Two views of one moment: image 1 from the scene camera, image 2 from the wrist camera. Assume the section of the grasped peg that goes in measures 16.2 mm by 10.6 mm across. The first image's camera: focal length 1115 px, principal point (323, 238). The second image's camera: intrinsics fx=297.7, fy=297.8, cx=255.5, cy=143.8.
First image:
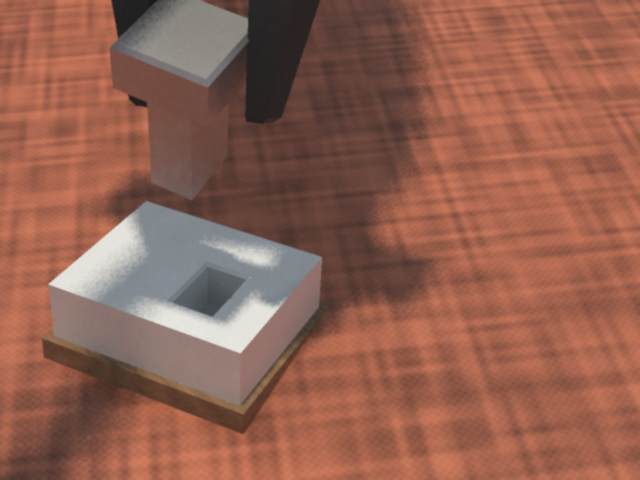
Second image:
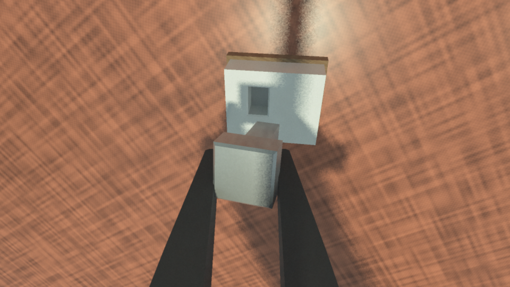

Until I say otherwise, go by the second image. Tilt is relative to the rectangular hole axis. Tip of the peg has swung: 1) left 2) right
2

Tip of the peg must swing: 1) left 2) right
1

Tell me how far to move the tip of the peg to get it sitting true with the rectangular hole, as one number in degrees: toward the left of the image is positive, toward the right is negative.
10°

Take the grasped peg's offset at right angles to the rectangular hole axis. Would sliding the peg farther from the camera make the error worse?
Yes

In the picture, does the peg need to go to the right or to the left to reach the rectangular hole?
It needs to go to the left.

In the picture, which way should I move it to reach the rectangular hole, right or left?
left

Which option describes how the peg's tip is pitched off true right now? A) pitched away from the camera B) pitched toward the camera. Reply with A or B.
A

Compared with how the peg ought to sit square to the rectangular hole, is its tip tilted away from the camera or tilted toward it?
Away from the camera

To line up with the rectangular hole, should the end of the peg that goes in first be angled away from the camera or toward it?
toward
